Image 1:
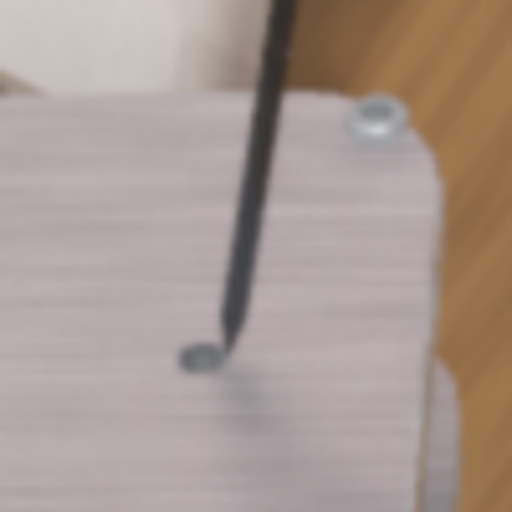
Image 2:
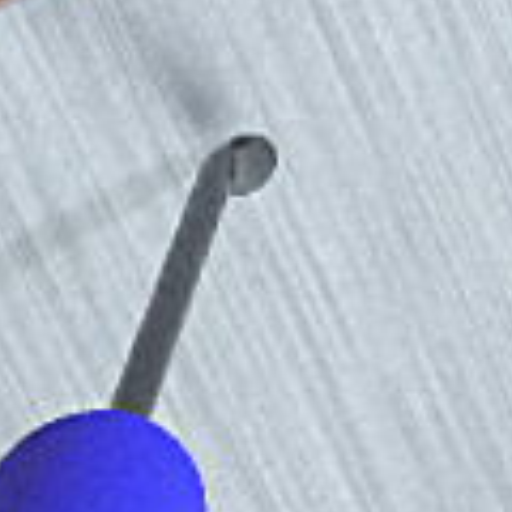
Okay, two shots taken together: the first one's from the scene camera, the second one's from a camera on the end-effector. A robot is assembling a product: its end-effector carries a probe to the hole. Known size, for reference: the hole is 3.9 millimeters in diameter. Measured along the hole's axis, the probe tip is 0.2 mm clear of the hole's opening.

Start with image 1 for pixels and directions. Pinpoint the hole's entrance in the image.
(201, 358)
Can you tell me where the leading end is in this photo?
(227, 354)
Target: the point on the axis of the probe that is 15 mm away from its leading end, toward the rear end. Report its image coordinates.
(256, 172)
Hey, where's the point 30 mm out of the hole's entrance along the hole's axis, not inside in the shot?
(168, 27)
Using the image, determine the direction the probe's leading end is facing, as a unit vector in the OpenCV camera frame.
[-0.18, 0.89, 0.41]
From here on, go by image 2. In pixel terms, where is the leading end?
(227, 143)
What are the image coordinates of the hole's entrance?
(243, 165)
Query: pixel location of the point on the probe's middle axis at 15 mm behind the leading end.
(176, 285)
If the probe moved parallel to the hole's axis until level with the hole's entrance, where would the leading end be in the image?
(227, 141)
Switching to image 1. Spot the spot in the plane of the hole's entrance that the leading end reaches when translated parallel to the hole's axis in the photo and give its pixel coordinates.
(227, 356)
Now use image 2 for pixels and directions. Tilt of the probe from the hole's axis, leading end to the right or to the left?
right
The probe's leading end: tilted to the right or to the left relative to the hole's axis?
right
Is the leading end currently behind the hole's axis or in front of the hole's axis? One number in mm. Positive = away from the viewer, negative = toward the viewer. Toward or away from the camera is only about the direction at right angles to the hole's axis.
-2
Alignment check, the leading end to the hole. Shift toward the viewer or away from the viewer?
away
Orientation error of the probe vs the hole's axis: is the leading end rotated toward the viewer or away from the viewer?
away
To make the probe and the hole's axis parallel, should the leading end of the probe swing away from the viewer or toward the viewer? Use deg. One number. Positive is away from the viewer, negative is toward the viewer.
-9
